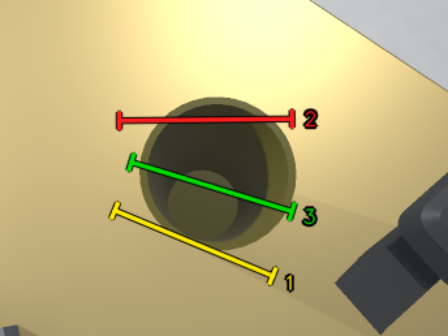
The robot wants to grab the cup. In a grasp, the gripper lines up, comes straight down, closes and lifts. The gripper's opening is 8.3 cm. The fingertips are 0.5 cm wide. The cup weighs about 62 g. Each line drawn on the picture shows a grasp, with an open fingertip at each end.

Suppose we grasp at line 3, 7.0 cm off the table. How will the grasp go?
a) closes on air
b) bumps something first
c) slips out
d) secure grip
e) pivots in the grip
d
